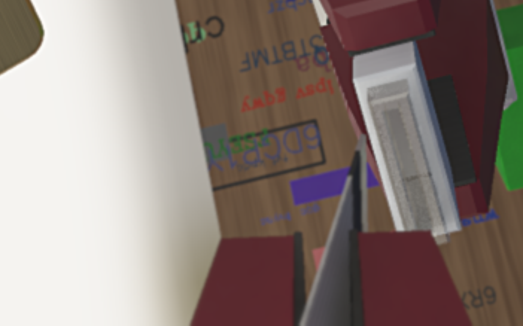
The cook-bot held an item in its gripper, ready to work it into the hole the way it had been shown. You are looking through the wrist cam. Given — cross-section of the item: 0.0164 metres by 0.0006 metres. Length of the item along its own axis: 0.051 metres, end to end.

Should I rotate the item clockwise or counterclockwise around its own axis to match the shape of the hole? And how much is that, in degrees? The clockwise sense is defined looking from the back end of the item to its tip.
counterclockwise, 14°
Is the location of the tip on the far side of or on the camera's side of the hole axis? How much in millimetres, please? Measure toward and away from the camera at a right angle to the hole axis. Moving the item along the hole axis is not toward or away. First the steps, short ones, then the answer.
Tip at (364, 204), hole at (409, 174)
Gap along the axis ≈ 17.8 mm
Pushed straight in, it lands at (364, 135)
Its miss has a component of 40.1 px towards the camera
Scale that way ≈ 7.39 px/mm
Offset = 40.1 / 7.39 = 5.4 mm
So: camera's side, 5.4 mm
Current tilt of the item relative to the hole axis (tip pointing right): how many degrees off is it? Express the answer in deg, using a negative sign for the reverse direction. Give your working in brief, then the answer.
Tip at (364, 204)
20 mm back along its center line: (336, 308)
If it were straight, that would be at (364, 309)
The difference has a component of 28.7 px left
At about 10.87 px/mm, that's 28.7 / 10.87 = 2.6 mm
Its back end leans asin(2.6 / 20) = 7° that way, so its tip points right
So: 7
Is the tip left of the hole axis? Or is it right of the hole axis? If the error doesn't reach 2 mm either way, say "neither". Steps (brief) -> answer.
Tip at (364, 204), hole at (409, 174)
Gap along the axis ≈ 17.8 mm
Pushed straight in, it lands at (364, 135)
Its miss has a component of 43.2 px left
Scale that way ≈ 7.92 px/mm
Offset = 43.2 / 7.92 = 5.5 mm
So: left
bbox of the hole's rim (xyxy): [384, 109, 434, 237]
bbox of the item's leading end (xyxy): [360, 135, 368, 271]
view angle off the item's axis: 29°
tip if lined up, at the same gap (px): (416, 247)
